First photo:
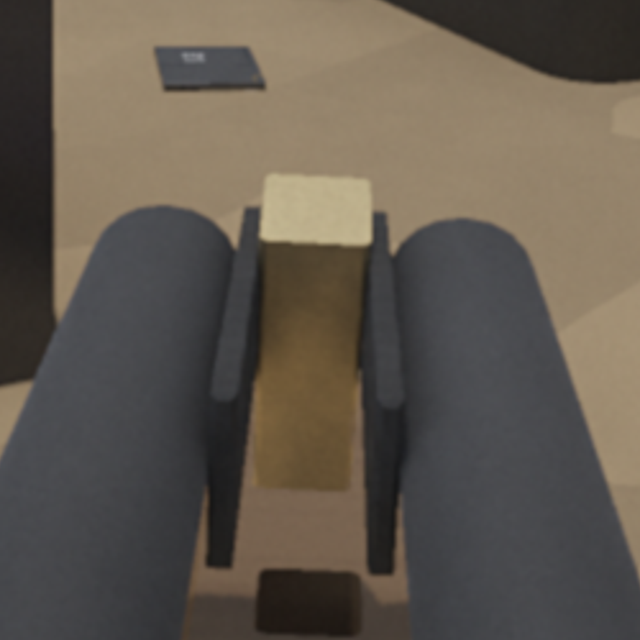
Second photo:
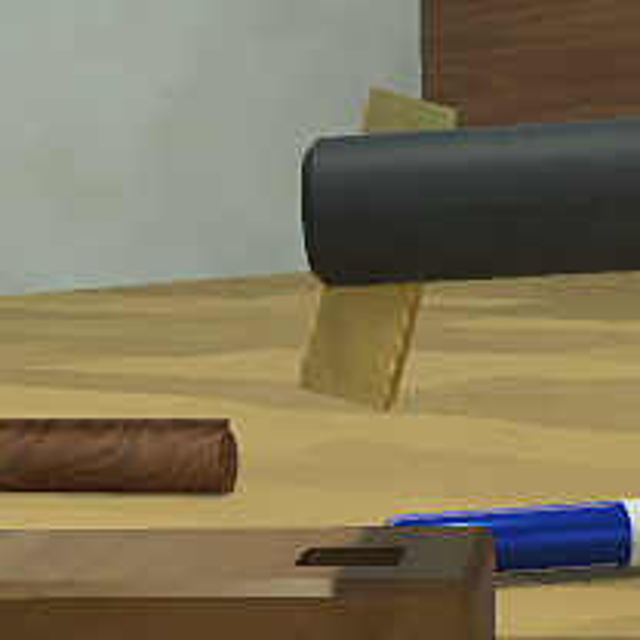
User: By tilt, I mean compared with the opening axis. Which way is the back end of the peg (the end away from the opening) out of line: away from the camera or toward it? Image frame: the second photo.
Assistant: Toward it
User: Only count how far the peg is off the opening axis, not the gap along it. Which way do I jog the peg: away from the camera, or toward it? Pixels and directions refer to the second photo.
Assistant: away
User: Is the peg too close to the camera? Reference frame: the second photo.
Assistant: Yes.
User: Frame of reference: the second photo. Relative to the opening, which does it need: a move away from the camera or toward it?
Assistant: away
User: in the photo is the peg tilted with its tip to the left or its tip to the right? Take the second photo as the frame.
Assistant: left
